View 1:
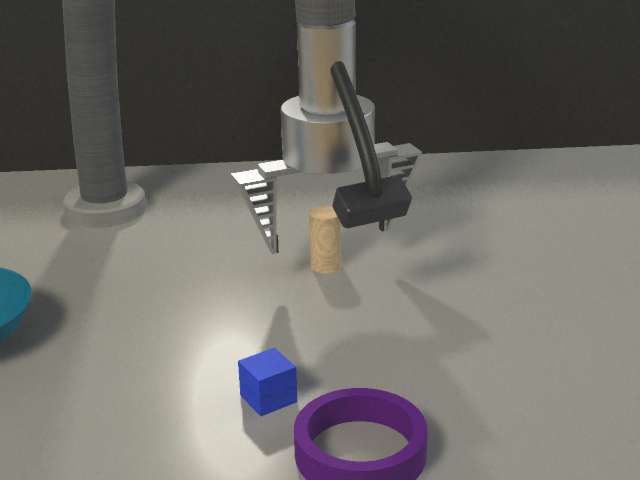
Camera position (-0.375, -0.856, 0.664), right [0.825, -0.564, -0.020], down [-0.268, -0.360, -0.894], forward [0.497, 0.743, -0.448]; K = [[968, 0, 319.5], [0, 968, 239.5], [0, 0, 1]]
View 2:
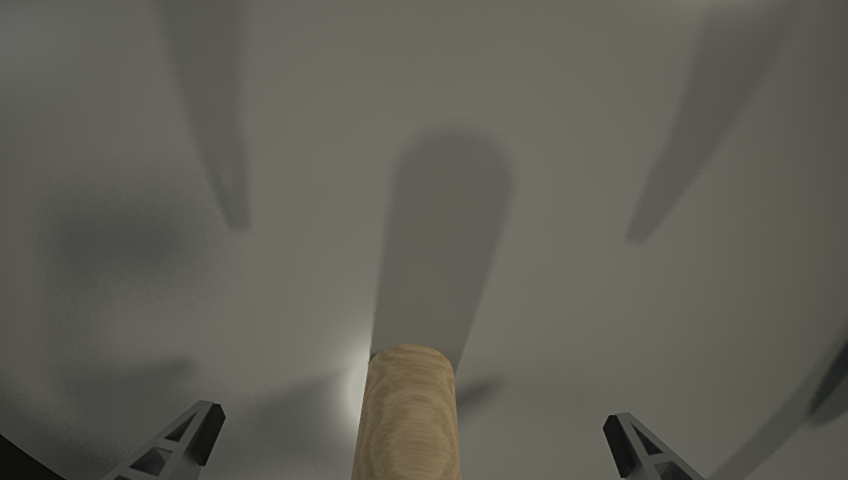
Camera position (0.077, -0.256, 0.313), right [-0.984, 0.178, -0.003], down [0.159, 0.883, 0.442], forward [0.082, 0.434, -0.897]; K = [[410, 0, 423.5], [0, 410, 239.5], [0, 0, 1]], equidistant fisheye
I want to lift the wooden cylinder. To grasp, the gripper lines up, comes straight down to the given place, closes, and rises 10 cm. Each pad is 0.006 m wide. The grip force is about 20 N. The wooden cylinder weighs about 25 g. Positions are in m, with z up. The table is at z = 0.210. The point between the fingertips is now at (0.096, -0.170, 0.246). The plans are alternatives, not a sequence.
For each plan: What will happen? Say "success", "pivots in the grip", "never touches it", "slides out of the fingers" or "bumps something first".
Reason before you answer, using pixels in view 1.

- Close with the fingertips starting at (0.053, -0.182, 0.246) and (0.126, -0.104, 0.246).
Open fingertips: (300, 257) and (317, 209)
Their height above the table: 0.036 m
Way in: clear.
The fingers overlap it by 0.023 m from their tips.
They meet a corner or a slope.
That's too steep for friction to hold.
Answer: slides out of the fingers

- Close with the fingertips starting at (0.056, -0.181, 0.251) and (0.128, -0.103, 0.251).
Open fingertips: (302, 252) and (318, 204)
Their height above the table: 0.041 m
Way in: clear.
The fingers overlap it by 0.018 m from their tips.
They meet a corner or a slope.
That's too steep for friction to hold.
Answer: slides out of the fingers

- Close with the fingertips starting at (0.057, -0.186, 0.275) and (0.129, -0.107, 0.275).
Open fingertips: (305, 230) and (321, 184)
Their height above the table: 0.065 m
Way in: clear.
Between the pads: nothing. They close 0.006 m short of it.
Answer: never touches it
